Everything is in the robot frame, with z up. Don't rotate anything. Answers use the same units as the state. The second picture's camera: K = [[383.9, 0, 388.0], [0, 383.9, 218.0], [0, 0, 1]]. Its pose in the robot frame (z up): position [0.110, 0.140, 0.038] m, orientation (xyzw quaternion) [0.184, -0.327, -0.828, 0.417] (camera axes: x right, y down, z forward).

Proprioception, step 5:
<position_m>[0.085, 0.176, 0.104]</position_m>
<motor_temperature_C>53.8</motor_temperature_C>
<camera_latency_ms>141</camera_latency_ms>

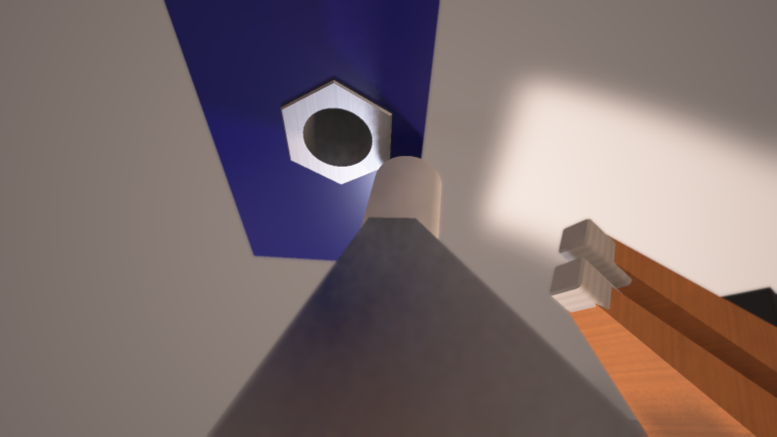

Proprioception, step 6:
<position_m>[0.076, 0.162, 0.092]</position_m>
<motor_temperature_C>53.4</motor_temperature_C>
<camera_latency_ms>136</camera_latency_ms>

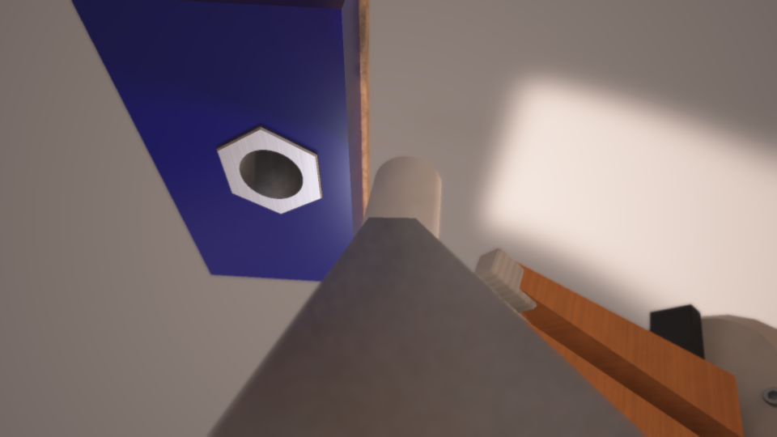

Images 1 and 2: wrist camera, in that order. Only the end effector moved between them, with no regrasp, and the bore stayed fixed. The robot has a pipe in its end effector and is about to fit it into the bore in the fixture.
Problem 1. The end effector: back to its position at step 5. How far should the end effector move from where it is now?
[0.009, 0.014, 0.012]
